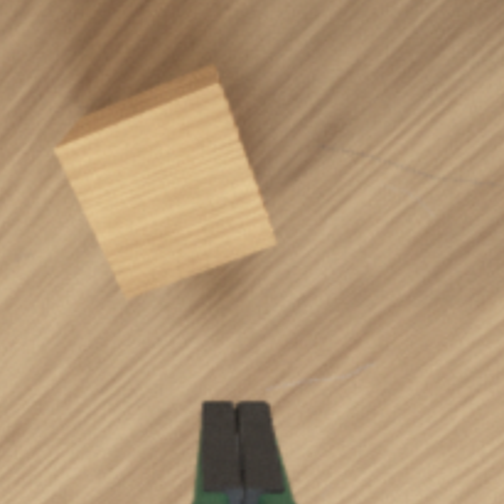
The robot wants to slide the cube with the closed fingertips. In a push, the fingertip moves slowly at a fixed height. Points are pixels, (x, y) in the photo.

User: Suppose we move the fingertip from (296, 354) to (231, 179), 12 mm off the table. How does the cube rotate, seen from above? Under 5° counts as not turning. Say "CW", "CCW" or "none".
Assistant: CCW
